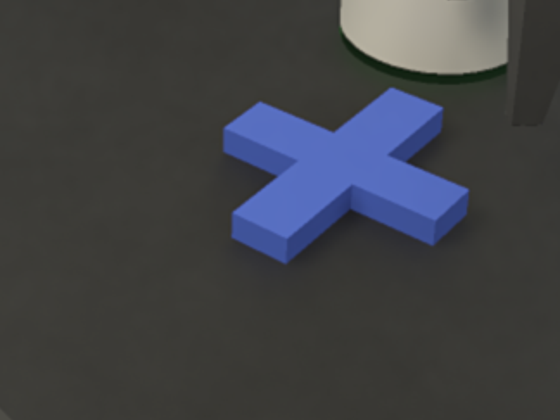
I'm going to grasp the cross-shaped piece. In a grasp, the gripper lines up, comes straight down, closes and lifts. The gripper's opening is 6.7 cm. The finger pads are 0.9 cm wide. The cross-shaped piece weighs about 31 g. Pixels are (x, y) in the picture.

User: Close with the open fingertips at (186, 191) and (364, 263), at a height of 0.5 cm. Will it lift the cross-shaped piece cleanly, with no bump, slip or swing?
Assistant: Yes
